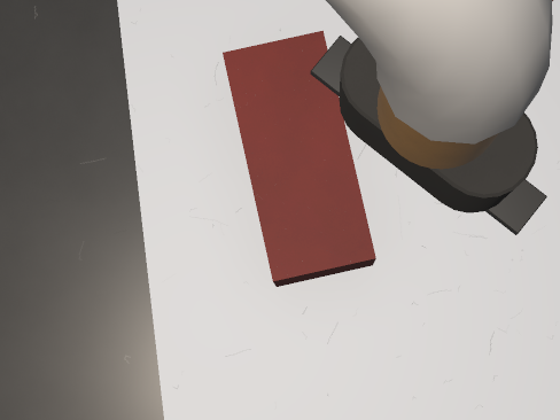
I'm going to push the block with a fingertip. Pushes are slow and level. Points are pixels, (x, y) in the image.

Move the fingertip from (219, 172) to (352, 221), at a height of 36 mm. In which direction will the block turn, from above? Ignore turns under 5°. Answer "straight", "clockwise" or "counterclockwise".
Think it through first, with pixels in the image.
In the image, it goes mostly right.
The center of mass is at (299, 161). Projected to the push's height, it's at (298, 156).
The push's line passes below the center of mass.
Pushing right, below the center of mass, turns it counterclockwise.
Answer: counterclockwise
